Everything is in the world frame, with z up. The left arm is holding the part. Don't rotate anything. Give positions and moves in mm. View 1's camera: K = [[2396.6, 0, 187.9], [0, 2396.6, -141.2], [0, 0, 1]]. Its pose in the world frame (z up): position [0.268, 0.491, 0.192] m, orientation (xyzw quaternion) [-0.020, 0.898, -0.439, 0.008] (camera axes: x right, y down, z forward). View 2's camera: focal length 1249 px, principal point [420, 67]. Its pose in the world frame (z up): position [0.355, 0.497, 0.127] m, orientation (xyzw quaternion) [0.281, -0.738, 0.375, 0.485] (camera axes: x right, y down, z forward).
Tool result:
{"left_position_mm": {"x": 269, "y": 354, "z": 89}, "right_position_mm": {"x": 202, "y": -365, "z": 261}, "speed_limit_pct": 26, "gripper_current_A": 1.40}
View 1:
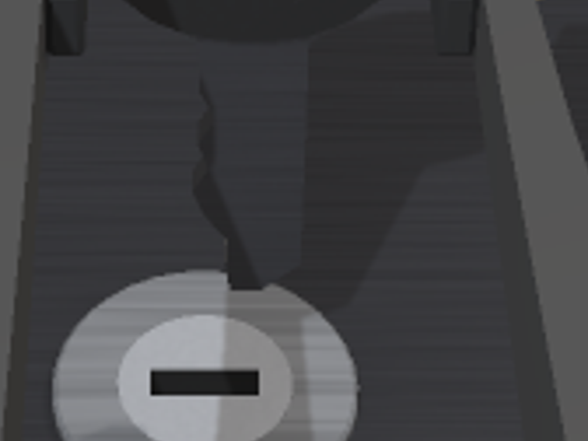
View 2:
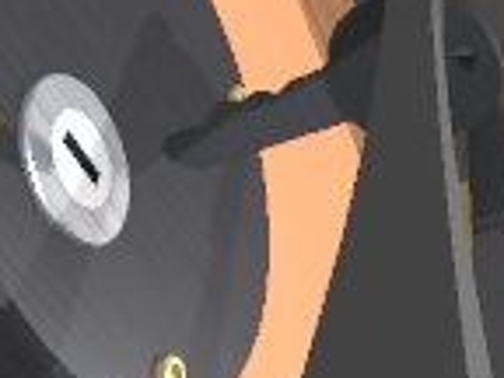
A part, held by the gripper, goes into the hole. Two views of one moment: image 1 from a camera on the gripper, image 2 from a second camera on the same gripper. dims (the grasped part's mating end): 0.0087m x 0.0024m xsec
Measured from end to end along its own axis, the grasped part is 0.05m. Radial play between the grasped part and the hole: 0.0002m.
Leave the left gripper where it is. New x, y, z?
{"x": 269, "y": 354, "z": 89}
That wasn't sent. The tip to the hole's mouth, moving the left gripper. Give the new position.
{"x": 272, "y": 355, "z": 77}
